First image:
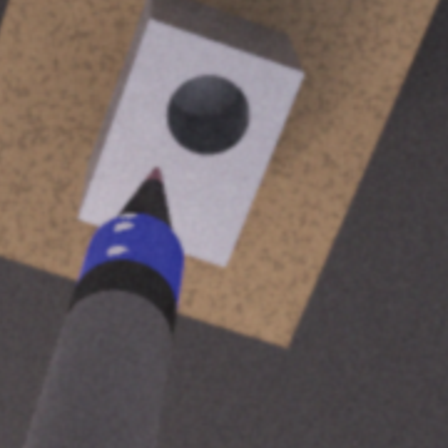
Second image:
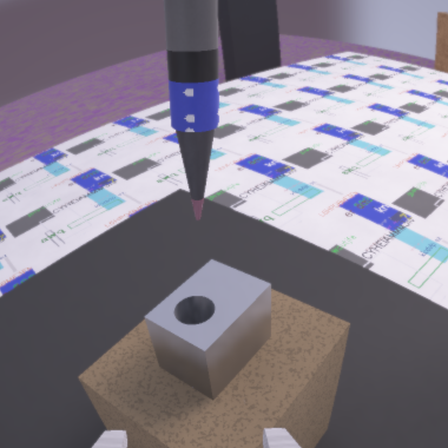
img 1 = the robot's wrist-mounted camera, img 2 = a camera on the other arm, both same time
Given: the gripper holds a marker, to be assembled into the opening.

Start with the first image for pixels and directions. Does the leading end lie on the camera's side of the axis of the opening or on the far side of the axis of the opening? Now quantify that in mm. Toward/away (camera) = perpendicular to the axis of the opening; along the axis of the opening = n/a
camera's side, 5.5 mm

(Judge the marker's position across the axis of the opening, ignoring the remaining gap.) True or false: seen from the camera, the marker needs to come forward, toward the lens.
False

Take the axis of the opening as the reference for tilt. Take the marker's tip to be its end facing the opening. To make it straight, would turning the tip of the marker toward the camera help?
No

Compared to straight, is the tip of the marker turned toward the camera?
Yes

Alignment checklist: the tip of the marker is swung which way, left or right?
right
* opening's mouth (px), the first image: [208, 115]
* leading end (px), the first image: [156, 170]
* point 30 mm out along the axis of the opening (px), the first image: [214, 170]
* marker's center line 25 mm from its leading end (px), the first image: [139, 243]
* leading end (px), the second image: [198, 219]
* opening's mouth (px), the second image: [194, 309]
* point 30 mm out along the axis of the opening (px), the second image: [182, 244]
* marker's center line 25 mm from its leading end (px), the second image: [195, 138]
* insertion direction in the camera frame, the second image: [0.14, 0.72, 0.68]
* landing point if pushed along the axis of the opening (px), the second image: [213, 323]
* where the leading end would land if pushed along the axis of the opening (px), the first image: [157, 89]
